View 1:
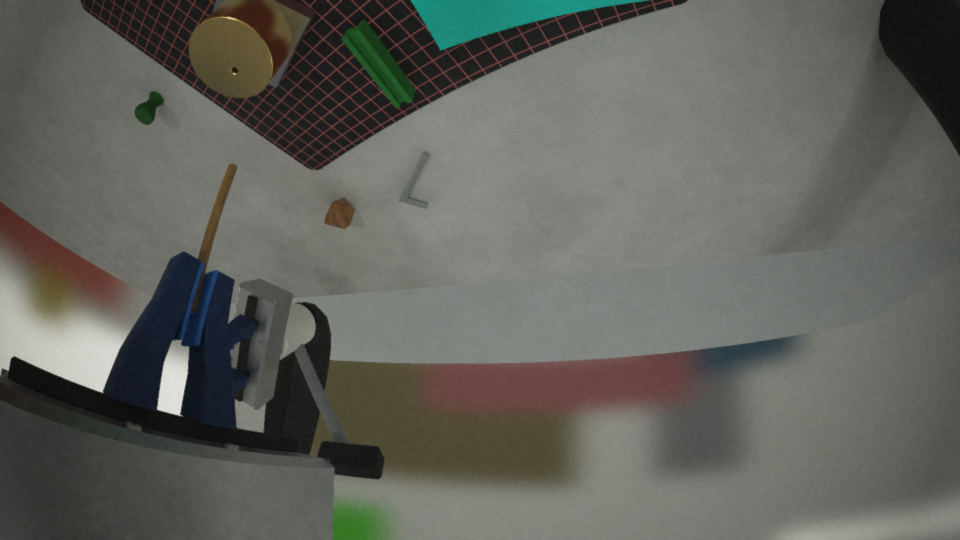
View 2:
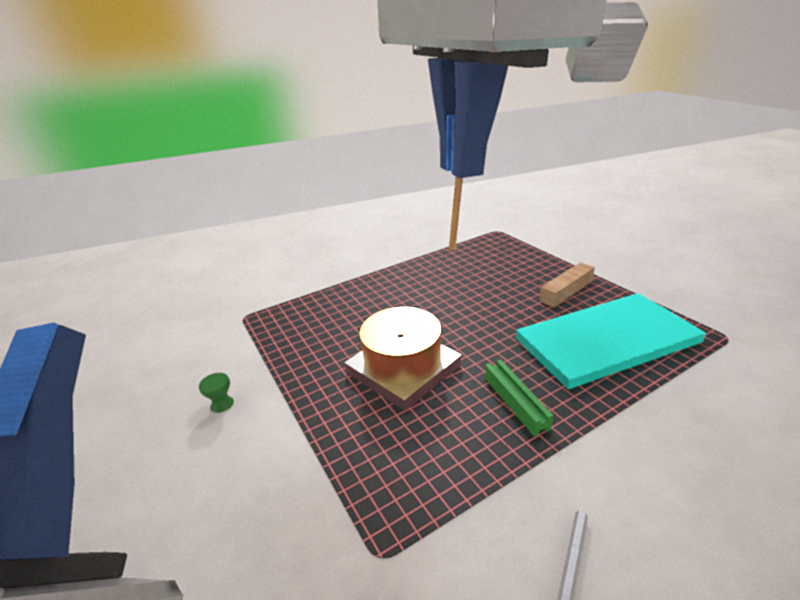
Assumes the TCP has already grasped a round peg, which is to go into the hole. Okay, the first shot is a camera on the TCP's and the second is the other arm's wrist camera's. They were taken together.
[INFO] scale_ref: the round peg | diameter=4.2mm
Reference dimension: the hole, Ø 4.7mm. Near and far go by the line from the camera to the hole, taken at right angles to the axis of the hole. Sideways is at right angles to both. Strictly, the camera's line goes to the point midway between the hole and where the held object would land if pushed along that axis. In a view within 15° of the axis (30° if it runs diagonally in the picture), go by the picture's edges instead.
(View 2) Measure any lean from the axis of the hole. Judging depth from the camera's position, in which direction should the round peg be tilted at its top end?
Away from the camera's position

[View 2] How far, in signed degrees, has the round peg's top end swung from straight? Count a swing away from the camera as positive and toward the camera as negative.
-2°

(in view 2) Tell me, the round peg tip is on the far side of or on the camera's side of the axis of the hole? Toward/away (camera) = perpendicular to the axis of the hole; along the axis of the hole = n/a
Camera's side

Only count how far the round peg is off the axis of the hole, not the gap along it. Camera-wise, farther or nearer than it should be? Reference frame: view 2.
Nearer

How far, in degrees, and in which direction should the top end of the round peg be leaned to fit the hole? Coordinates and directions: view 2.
5° to the left

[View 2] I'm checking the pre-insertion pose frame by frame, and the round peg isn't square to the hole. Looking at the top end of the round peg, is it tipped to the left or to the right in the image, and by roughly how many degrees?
To the right, about 5°

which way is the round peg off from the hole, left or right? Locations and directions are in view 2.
right

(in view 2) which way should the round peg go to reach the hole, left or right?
left
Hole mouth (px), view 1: (234, 70)
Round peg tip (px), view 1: (233, 165)
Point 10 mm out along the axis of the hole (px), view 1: (225, 81)
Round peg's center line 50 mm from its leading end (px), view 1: (198, 278)
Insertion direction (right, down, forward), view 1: [0.05, -0.90, 0.43]
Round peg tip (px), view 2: (452, 249)
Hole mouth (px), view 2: (400, 335)
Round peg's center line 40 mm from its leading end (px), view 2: (458, 182)
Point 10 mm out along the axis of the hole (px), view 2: (399, 323)
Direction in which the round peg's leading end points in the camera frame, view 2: [-0.02, 0.82, 0.56]
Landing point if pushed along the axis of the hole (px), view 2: (453, 340)
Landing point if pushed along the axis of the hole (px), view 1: (290, 71)

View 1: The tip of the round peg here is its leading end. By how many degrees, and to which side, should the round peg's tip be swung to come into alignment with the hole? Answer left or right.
5 degrees, right

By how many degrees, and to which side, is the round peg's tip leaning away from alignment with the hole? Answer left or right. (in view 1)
5 degrees, left
